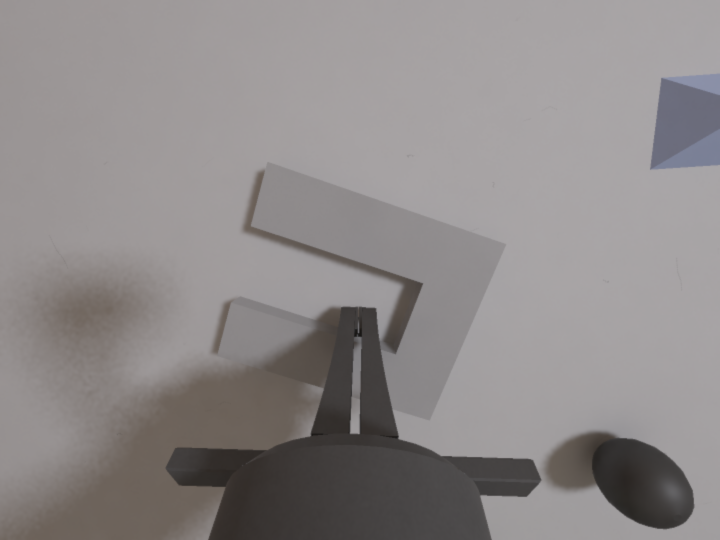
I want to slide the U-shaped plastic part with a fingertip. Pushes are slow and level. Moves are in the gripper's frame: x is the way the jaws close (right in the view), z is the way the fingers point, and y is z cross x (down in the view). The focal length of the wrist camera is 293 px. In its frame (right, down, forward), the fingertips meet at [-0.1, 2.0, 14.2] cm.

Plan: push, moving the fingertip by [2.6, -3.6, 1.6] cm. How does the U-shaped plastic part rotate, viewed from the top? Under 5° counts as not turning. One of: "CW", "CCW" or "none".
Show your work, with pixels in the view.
The push goes from [358, 310] to [416, 229].
In the view, it goes mostly up.
The center of mass is at [367, 302].
The push's line passes through the center of mass.
Pushing up, through the center of mass, slides it with almost no turn.
Answer: none

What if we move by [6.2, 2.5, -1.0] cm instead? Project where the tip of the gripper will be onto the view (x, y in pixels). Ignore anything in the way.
[479, 365]

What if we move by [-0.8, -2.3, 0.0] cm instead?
[341, 272]
